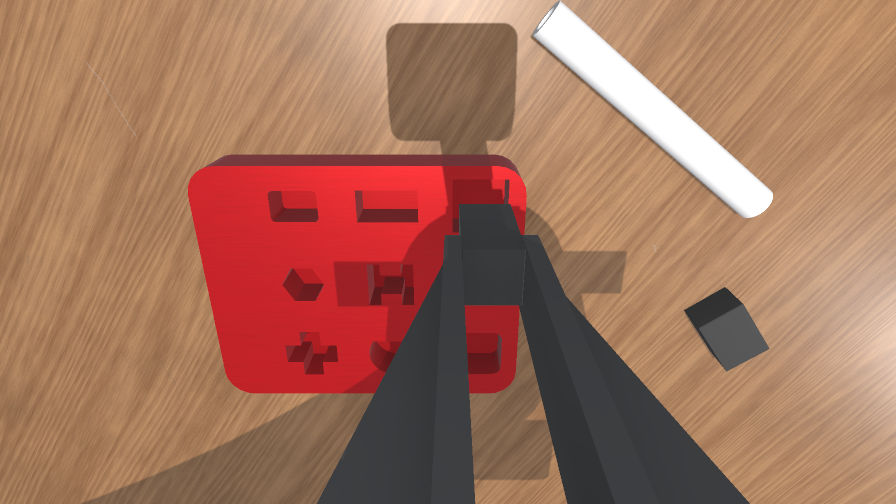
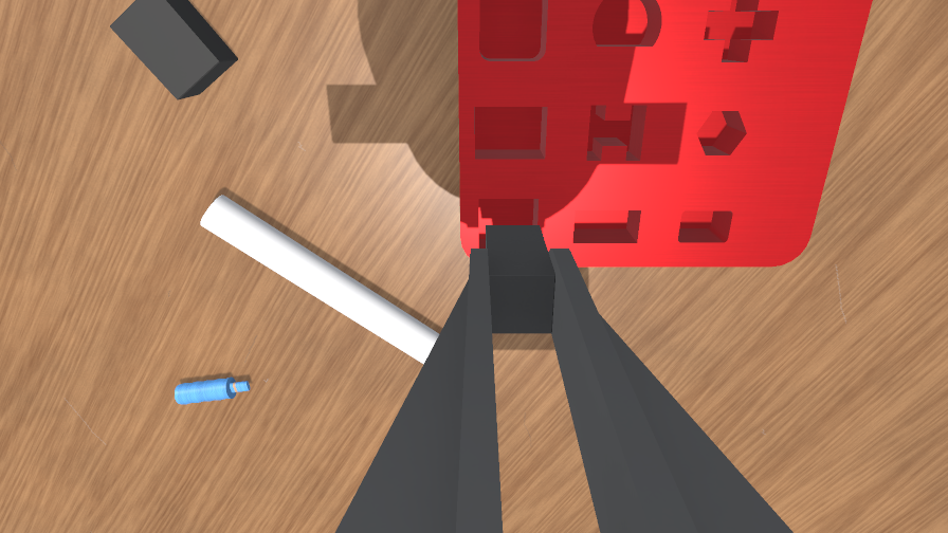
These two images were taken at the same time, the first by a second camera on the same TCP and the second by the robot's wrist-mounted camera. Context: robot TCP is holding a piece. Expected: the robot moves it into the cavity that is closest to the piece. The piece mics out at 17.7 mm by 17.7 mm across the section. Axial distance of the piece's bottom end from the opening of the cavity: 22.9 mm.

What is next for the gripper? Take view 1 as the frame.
It's lined up and straight, so guide it straight in.

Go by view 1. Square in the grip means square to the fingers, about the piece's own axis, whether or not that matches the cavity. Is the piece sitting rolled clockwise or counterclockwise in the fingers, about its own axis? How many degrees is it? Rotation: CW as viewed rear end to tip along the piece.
0.0 deg
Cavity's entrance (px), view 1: [480, 206]
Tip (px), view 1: [484, 227]
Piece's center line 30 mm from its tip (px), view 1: [490, 263]
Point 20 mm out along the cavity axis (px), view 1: [483, 224]
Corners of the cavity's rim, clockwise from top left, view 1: [452, 179], [509, 179], [507, 232], [452, 232]
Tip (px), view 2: [511, 249]
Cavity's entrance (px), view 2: [508, 227]
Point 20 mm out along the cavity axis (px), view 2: [511, 246]
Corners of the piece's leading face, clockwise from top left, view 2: [485, 224], [539, 224], [537, 274], [485, 274]
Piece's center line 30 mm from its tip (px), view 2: [518, 289]
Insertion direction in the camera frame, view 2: [0.00, -0.40, 0.92]
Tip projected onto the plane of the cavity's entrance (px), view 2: [508, 227]
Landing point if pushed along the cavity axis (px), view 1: [480, 206]

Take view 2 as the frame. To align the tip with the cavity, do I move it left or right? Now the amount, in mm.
0.0 mm
